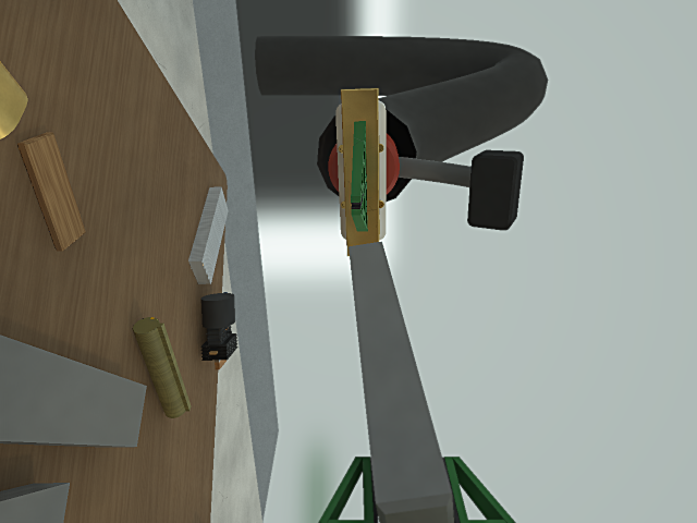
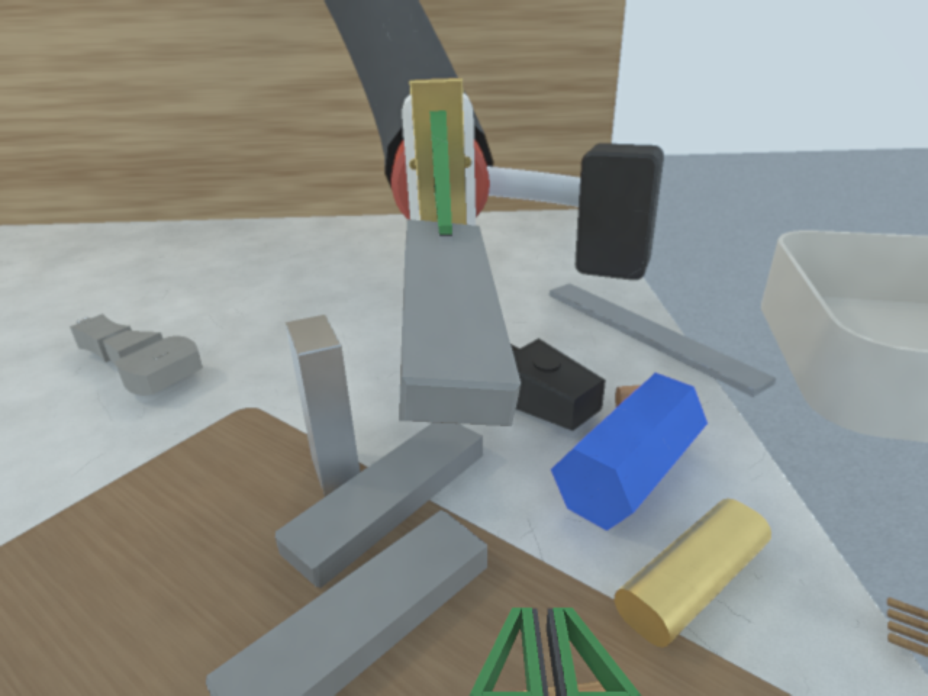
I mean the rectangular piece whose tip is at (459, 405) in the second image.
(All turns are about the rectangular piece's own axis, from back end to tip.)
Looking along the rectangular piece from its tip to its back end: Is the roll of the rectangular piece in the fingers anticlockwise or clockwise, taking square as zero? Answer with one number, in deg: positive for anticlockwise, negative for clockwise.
-8.7

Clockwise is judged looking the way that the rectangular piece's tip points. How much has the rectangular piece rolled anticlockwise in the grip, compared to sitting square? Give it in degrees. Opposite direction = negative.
8.7

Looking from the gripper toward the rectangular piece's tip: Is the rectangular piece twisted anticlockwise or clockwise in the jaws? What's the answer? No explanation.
anticlockwise

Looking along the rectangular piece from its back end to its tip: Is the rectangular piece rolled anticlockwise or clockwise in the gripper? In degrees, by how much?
anticlockwise, 8.7 degrees

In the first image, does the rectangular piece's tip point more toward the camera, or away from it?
away
